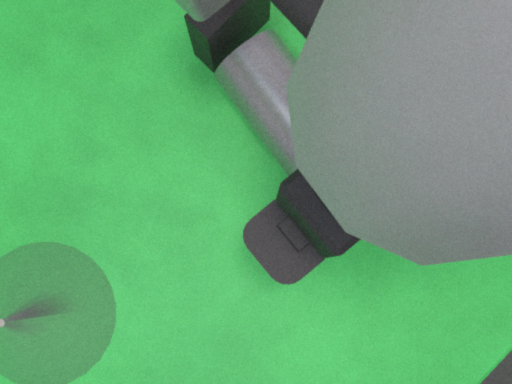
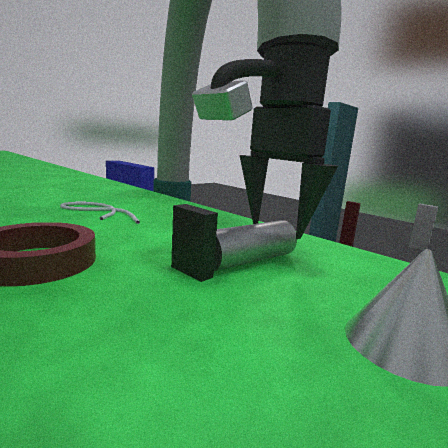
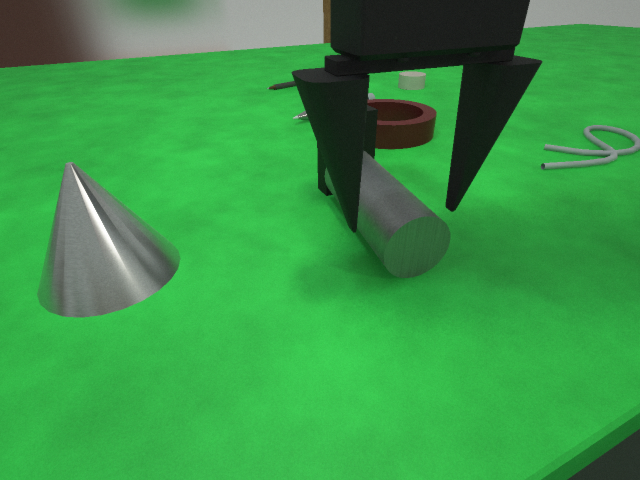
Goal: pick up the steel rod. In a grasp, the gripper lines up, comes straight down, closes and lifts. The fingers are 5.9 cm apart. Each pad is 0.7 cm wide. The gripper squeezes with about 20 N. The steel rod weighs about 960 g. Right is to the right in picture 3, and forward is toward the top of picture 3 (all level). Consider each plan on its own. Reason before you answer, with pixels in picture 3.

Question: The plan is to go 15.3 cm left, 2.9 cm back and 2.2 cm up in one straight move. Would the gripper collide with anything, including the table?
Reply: Path of the gripper's tip: (403, 219) to (85, 214)
Height above the table: 2.9 cm to 5.1 cm
After 1.3 cm, a finger hits the steel rod at (425, 206).
Answer: Yes

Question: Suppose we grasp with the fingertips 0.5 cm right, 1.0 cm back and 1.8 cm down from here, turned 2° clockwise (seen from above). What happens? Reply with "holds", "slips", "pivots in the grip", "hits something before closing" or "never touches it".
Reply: Open fingertips: (362, 267) and (457, 246)
Their height above the table: 1.1 cm
Way in: clear.
The fingers overlap it by 2.8 cm from their tips.
Width at the pads: 3.8 cm
Once gripped, the pads press on it head-on.
Weight: about 960 g
Center of mass: (377, 204), 4.6 cm horizontally from the middle of where it's gripped
That's more twist than the pads can resist.
Answer: pivots in the grip

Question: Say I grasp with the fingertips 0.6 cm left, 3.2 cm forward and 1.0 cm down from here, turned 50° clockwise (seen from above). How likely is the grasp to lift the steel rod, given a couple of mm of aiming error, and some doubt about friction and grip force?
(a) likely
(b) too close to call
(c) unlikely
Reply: Open fingertips: (341, 197) and (428, 219)
Their height above the table: 1.8 cm
Way in: a finger hits the steel rod at (343, 179).
Answer: c

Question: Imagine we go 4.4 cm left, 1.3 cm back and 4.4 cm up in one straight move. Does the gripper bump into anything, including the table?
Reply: Path of the gripper's tip: (403, 219) to (321, 152)
Height above the table: 2.9 cm to 7.3 cm
Nothing is in the way.
Answer: No

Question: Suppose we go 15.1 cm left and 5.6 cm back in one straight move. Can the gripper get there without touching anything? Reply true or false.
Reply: Path of the gripper's tip: (403, 219) to (74, 290)
Height above the table: 2.9 cm to 2.9 cm
After 1.2 cm, a finger hits the steel rod at (428, 210).
Answer: false
